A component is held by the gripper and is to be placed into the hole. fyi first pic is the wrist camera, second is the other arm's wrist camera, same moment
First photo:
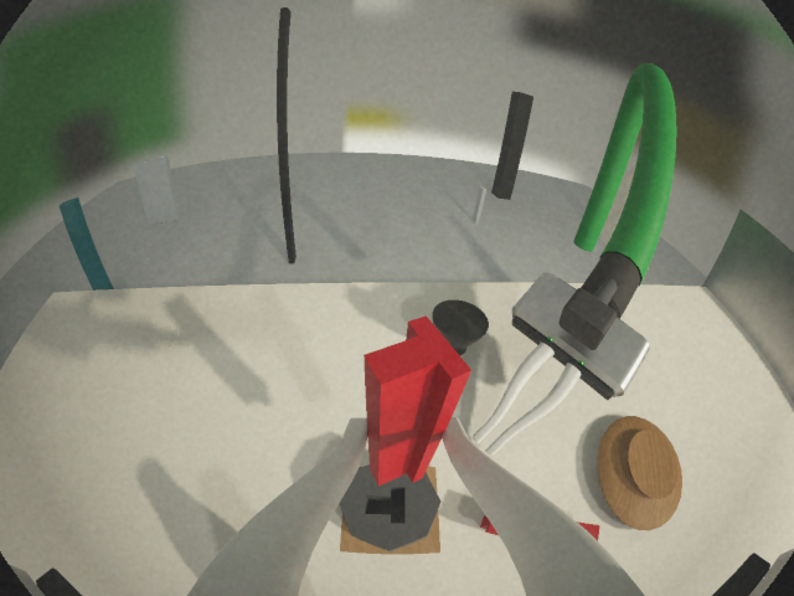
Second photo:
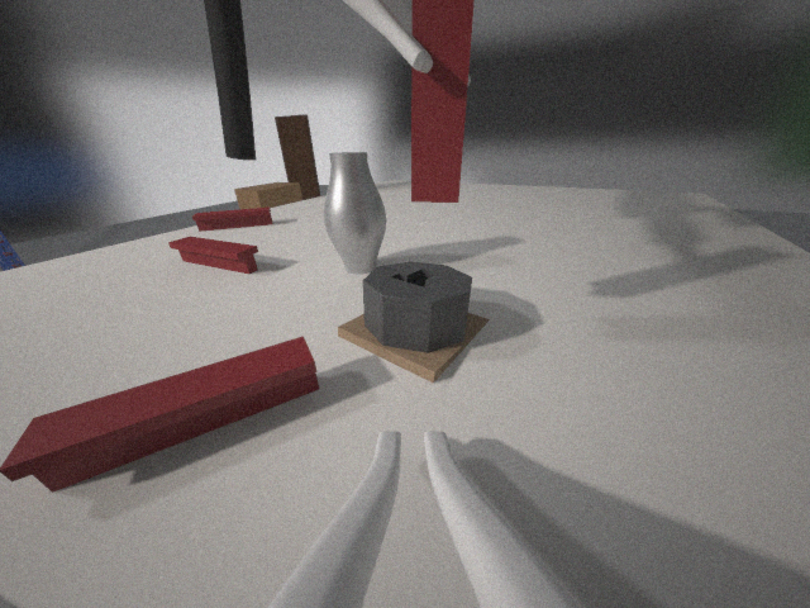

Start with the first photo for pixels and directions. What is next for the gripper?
Swing the component's back end 3.3 deg left, pivoting on its tip. Turn it 27.5 deg clockwise, as seen from its back end. Shift the component 5.5 mm left and 11.2 mm down in the image. Then guide it straight in.
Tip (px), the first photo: (393, 469)
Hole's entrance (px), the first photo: (385, 505)
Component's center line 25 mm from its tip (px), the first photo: (396, 453)
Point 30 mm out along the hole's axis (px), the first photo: (383, 495)
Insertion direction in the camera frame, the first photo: [0.00, 0.77, 0.63]
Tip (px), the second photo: (436, 198)
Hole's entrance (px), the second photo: (419, 276)
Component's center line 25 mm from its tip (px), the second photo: (438, 140)
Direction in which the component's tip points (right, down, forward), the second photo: [0.01, 0.88, 0.47]
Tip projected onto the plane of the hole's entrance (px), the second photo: (430, 283)
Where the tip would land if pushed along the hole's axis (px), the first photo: (394, 488)
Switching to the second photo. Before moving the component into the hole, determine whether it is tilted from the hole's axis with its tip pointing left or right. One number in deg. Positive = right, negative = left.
1.7
